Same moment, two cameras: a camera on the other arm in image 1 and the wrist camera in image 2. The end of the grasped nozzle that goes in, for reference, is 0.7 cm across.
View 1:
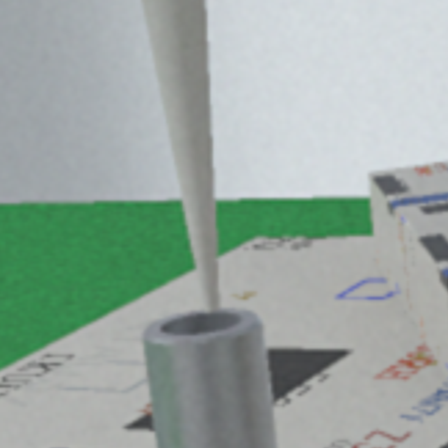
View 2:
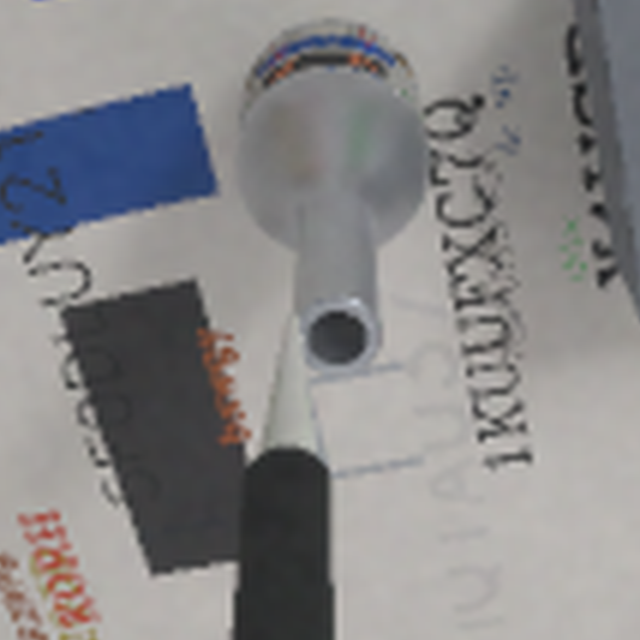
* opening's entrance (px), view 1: (201, 323)
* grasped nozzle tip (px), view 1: (212, 309)
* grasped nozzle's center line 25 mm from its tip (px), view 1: (179, 43)
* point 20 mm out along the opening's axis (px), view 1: (176, 121)
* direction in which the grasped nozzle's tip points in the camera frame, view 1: [0.15, 0.95, 0.27]
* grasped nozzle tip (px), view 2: (292, 318)
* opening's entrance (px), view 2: (337, 338)
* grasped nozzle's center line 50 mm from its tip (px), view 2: (285, 548)
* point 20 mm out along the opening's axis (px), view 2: (339, 415)
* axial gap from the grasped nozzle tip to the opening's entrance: 3 mm
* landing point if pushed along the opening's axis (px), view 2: (292, 308)
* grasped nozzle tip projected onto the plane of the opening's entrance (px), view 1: (216, 341)

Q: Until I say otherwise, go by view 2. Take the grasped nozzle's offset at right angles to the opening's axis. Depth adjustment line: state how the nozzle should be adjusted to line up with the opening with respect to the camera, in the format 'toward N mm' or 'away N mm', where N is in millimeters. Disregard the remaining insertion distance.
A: away 4 mm

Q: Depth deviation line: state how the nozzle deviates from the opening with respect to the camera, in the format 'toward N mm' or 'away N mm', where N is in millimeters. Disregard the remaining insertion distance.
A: toward 4 mm

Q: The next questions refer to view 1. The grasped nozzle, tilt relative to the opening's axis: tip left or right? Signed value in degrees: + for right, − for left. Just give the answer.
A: 0
